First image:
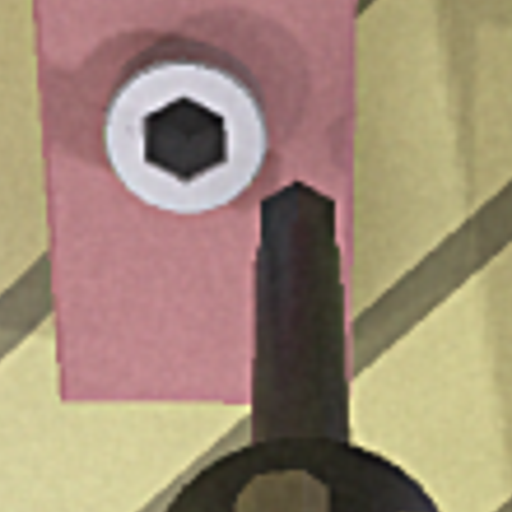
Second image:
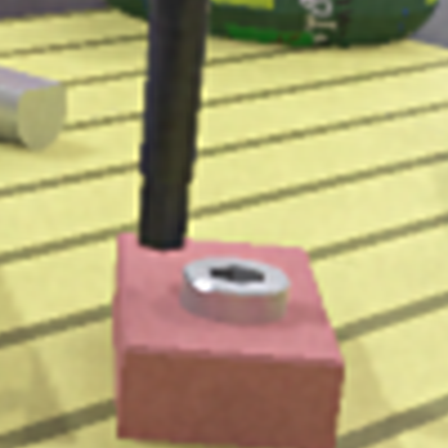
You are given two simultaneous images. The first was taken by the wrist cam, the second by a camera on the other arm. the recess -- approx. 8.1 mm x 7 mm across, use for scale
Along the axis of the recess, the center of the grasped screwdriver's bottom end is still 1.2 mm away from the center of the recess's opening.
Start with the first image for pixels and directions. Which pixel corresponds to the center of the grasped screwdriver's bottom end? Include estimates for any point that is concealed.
(297, 218)
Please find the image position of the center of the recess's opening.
(185, 140)
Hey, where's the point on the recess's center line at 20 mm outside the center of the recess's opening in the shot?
(176, 241)
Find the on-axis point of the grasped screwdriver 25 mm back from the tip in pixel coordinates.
(299, 334)
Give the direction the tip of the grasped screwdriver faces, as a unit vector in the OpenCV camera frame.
[-0.01, -0.58, 0.81]
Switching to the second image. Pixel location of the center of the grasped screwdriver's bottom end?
(160, 243)
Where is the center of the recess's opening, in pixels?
(236, 274)
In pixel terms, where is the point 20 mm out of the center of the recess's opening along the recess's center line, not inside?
(251, 127)
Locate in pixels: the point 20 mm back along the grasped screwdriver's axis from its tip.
(172, 101)
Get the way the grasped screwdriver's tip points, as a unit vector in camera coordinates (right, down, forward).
[-0.09, 0.83, 0.56]
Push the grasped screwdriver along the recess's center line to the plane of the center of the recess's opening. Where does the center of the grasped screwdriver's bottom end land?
(160, 252)
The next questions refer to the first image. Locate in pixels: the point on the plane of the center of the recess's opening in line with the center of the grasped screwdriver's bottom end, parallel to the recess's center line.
(297, 212)
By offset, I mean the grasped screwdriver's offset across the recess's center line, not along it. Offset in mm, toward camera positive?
-6.5 mm
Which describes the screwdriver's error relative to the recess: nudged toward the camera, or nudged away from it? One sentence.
It's nudged away from the camera.
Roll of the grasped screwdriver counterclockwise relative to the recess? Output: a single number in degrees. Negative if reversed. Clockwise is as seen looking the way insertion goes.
1
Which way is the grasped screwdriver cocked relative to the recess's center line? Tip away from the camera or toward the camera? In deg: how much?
Away, 4°
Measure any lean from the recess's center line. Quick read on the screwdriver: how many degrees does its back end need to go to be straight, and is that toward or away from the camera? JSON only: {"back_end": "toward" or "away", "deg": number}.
{"back_end": "away", "deg": 4}
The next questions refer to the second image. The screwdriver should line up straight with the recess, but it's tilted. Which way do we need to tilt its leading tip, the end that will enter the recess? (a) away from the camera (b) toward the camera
b
